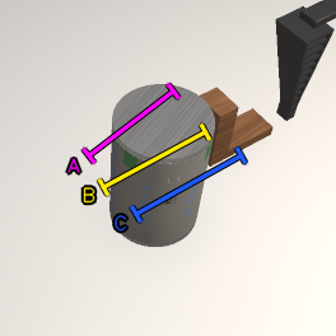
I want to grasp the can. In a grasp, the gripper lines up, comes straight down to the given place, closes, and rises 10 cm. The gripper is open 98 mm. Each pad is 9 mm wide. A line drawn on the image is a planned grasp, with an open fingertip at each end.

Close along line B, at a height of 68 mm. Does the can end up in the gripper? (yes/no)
yes
